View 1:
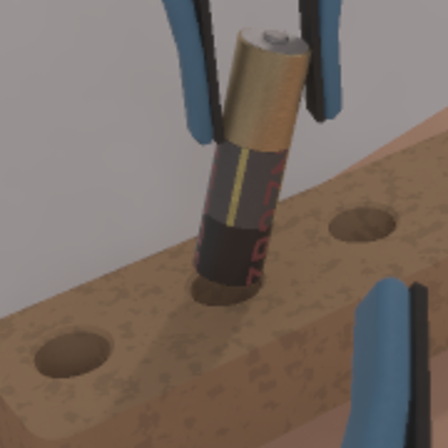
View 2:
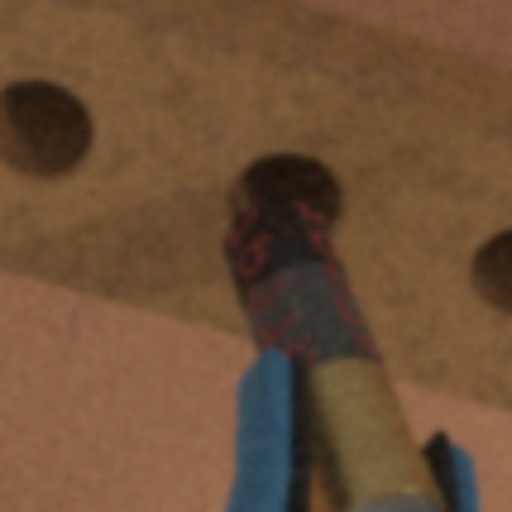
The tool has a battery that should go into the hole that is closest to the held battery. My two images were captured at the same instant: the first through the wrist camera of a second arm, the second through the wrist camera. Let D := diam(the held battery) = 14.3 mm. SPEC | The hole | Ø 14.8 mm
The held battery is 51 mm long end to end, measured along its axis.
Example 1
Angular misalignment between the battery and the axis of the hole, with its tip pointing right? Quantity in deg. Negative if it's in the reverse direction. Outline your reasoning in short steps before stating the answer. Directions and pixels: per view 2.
Tip at (274, 239)
30 mm back along its center line: (334, 401)
If it were straight, that would be at (265, 376)
The difference has a component of 71.4 px right
At about 8.6 px/mm, that's 71.4 / 8.6 = 8.3 mm
Its back end leans asin(8.3 / 30) = 16° that way, so its tip points left
So: -16

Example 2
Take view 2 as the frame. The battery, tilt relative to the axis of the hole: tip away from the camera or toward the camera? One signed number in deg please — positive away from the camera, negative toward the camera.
-9

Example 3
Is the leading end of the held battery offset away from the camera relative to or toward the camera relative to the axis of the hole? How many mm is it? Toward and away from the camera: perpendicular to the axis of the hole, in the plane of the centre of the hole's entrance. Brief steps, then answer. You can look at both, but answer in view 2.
View 2: tip at (274, 239), hole at (286, 204)
View 1: tip at (227, 270), hole at (225, 282)
Let g be the gap along the axis, d the offset away from view 2's camera, and s the offset to the right in view 2
s ≈ -1.3 mm
In view 2 it looks 4.8 mm out along the axis: 0.5 g + 0.87 d + 0.01 s = 4.8
In view 1 it looks 2.5 mm out along the axis: 0.82 g - 0.43 d + 0.37 s = 2.5
Solving: g = 5.0 mm, d = 2.6 mm
So: 2.6 mm away
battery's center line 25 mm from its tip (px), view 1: (250, 159)
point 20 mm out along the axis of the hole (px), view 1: (212, 200)
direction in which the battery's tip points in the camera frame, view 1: [-0.23, 0.87, 0.43]
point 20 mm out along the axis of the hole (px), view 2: (281, 285)
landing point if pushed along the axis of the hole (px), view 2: (275, 220)
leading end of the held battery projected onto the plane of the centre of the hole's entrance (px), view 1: (230, 289)

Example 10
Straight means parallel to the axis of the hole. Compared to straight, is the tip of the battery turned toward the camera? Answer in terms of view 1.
Yes

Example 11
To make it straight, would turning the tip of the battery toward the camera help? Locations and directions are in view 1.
No
